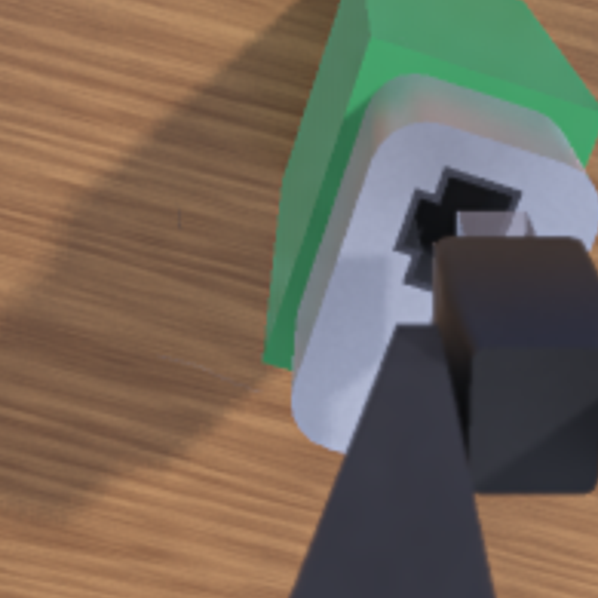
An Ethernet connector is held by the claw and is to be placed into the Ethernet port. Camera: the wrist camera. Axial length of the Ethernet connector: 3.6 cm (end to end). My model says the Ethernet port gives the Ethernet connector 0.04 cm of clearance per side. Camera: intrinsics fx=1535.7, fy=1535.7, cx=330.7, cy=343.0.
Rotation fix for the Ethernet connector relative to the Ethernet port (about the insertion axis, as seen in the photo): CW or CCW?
CW
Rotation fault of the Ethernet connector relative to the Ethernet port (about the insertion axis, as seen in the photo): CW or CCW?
CCW
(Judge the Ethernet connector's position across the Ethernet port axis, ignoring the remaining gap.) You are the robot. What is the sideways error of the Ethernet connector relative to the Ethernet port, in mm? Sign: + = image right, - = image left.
+1.9 mm
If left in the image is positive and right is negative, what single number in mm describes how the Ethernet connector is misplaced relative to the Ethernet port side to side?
-1.9 mm
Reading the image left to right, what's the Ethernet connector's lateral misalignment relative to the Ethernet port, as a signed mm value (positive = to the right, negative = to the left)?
+1.9 mm
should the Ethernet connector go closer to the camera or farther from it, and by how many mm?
farther from the camera, 2.7 mm
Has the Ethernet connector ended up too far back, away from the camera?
No
